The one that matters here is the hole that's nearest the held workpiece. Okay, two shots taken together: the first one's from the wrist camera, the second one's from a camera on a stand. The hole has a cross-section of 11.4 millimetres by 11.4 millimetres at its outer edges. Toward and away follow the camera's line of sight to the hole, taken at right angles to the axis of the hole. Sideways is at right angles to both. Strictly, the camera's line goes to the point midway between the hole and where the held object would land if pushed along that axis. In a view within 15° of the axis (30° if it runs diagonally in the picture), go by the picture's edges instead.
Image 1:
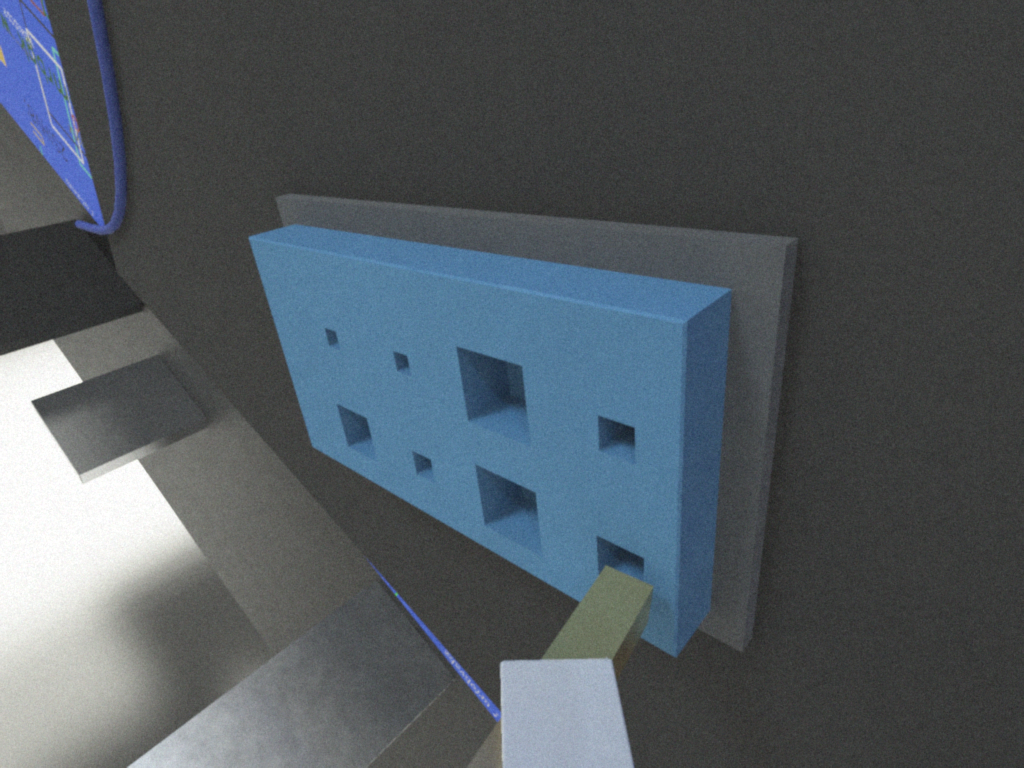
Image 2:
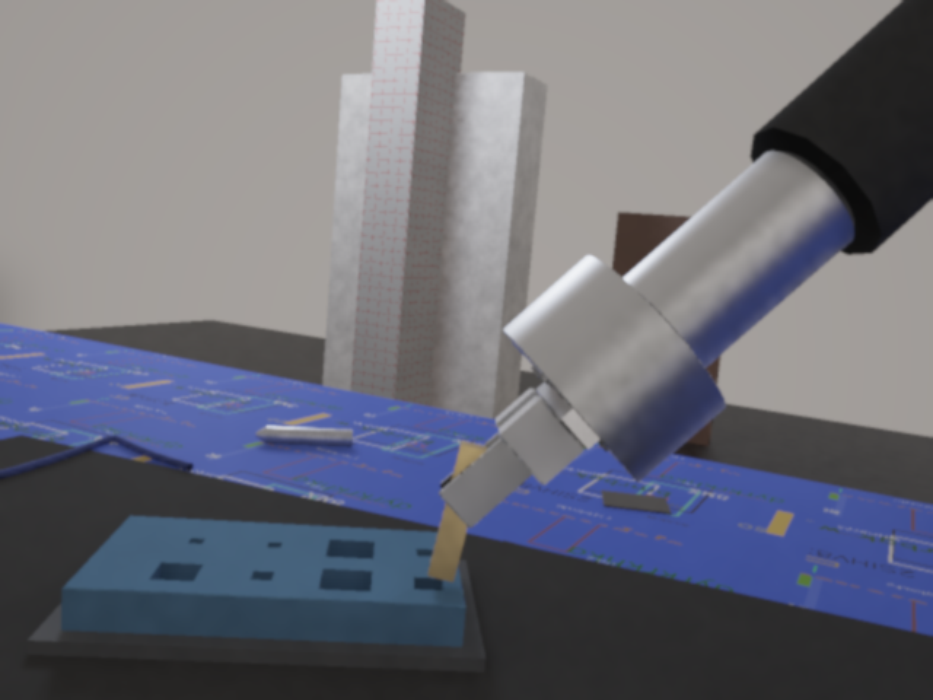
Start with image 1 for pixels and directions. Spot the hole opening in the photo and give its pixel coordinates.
(620, 567)

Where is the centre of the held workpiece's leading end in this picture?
(626, 594)

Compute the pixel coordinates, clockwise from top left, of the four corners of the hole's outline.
(596, 535), (644, 558), (644, 599), (598, 575)

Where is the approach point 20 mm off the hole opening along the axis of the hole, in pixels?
(561, 631)

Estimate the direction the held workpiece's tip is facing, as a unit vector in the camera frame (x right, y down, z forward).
[0.54, -0.38, 0.75]

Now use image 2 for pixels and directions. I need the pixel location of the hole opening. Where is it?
(428, 583)

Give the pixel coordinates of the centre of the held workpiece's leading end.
(440, 575)

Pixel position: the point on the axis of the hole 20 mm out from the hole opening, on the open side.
(432, 534)

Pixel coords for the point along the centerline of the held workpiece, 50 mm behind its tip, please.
(472, 449)

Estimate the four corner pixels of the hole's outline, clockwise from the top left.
(413, 577), (442, 578), (444, 590), (414, 589)

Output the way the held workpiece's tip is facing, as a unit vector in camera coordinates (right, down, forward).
[-0.24, 0.97, 0.05]

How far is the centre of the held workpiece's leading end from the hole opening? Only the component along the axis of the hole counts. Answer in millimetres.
4.3 mm

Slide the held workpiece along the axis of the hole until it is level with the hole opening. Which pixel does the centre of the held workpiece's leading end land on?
(440, 585)

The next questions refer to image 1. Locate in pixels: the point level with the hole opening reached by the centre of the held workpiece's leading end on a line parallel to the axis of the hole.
(638, 580)

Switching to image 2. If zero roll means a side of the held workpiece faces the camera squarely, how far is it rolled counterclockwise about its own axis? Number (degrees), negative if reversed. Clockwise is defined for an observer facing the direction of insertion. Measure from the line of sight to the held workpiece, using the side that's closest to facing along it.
3

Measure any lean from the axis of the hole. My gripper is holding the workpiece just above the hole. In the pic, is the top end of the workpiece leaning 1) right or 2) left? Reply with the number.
1

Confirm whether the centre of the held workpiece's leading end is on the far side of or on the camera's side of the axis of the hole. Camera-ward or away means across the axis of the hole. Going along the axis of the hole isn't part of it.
Camera's side

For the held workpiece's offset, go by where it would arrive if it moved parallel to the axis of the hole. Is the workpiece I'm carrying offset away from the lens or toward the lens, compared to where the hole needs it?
It's offset toward the lens.

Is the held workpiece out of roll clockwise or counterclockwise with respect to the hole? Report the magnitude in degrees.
Clockwise, 5°

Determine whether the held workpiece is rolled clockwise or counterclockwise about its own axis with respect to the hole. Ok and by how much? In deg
Clockwise, 5°

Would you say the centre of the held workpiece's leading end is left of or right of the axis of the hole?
Right

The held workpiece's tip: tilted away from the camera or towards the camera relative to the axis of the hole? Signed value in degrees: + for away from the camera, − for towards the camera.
-5

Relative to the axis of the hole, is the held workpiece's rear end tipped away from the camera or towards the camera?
Away
